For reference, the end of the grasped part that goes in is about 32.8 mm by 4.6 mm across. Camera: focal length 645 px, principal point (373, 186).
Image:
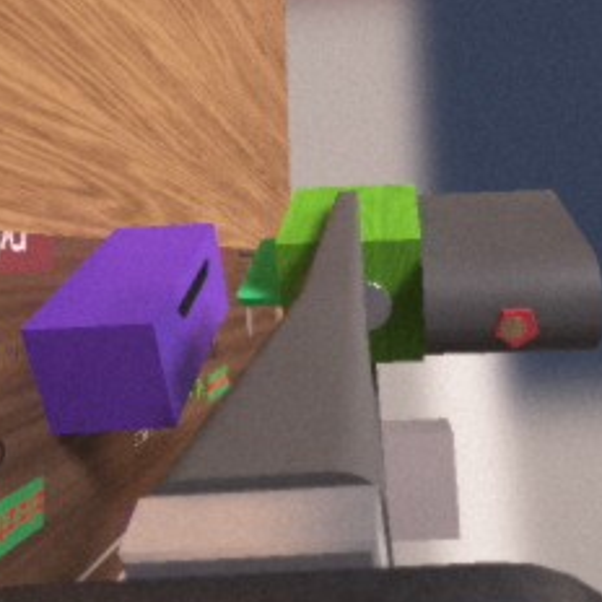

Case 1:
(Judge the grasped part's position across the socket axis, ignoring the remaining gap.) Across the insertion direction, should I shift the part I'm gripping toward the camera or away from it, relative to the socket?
I should shift it away from the camera.
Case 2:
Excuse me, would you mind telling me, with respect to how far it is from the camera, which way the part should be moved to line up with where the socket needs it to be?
Farther from the camera
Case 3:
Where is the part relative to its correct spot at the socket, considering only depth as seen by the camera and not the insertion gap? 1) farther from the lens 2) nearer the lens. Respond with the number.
2
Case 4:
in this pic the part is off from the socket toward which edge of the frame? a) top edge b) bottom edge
a
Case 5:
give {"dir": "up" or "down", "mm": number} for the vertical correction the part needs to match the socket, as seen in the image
{"dir": "down", "mm": 4}
